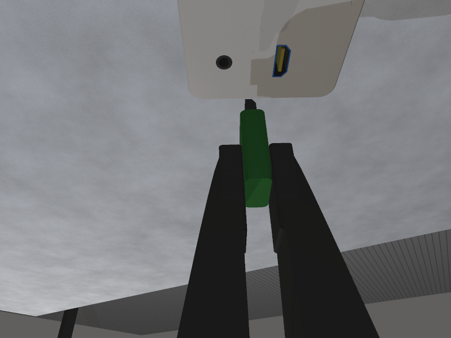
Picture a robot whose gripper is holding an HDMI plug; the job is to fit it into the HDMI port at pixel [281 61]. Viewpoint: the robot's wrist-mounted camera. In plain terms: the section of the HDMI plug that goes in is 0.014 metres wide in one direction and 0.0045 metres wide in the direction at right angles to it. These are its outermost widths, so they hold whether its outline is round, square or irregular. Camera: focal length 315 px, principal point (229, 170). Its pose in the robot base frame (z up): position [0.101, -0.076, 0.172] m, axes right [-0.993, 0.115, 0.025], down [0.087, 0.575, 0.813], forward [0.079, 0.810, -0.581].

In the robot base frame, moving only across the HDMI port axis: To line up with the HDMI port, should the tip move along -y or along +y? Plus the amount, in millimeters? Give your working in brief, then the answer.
Move right ≈ 16.0 mm, along [-1.00, -0.09, 0.00]
Move to the far side ≈ -7.3 mm, along [-0.09, 1.00, 0.00]
y: 16.0 × -0.09 + -7.3 × 1.0 = -8.7 mm
=> -y, 8.7 mm

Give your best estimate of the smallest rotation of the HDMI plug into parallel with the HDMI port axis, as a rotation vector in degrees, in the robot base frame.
[0, 0, 0]

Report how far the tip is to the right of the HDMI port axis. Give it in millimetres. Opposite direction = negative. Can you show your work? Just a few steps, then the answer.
Tip at (249, 111), HDMI port at (281, 61)
Gap along the axis ≈ 19.0 mm
Pushed straight in, it lands at (247, 81)
Its miss has a component of 36.9 px left
Scale that way ≈ 2.31 px/mm
Offset = 36.9 / 2.31 = 16.0 mm
=> -16.0

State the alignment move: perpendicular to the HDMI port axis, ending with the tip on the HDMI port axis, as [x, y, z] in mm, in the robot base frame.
[-15.3, -8.7, 0.0]

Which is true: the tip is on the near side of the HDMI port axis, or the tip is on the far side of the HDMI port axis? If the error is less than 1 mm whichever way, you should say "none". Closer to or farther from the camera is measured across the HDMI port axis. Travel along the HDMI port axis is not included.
far side

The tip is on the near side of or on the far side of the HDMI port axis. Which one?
far side
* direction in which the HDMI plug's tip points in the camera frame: [-0.02, -0.81, 0.58]
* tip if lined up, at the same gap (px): (287, 91)
